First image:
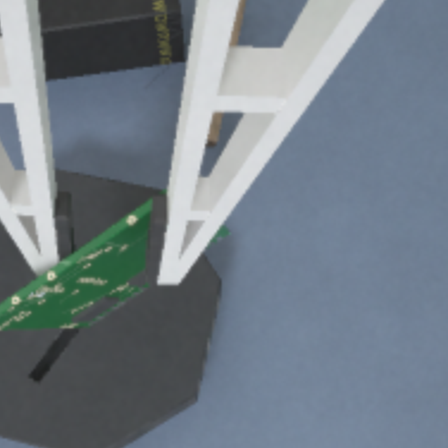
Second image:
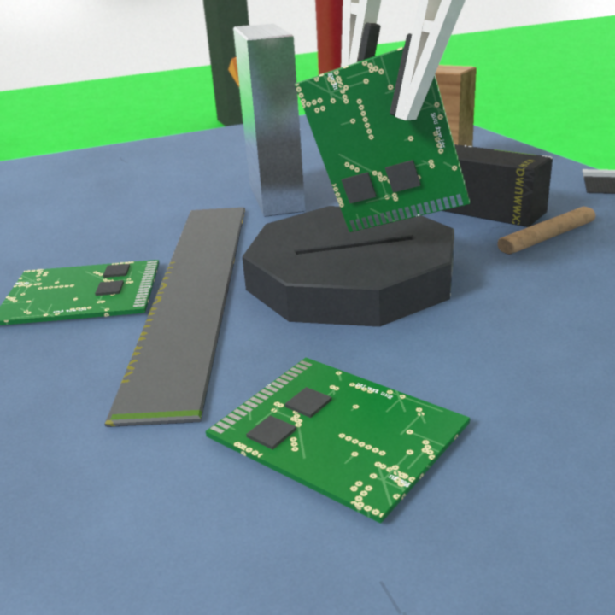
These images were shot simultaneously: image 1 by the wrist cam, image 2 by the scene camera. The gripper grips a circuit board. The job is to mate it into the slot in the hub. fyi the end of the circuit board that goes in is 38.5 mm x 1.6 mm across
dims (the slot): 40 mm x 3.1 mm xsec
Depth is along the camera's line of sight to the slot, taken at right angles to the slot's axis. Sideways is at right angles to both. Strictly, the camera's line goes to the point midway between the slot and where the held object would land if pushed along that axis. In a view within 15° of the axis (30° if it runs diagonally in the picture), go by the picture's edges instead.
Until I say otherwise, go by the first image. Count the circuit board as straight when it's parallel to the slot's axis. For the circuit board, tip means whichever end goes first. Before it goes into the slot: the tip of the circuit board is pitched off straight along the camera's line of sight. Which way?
Away from the lens

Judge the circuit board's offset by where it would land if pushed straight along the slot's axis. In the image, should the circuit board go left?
Yes

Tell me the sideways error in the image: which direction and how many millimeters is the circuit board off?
Right, 18.0 mm

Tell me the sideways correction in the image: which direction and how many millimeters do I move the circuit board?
Left, 18.0 mm

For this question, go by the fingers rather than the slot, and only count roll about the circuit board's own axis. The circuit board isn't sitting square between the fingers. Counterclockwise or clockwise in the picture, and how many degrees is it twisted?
Counterclockwise, 33°

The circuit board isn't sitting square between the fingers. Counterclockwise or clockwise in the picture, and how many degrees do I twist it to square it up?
Clockwise, 33°

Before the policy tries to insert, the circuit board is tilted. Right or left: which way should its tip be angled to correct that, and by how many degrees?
Left, 16 degrees

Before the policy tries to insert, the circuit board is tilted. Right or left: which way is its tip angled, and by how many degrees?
Right, 16 degrees

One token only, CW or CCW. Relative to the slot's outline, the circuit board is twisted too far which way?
CW

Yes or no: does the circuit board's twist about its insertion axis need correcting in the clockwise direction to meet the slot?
No
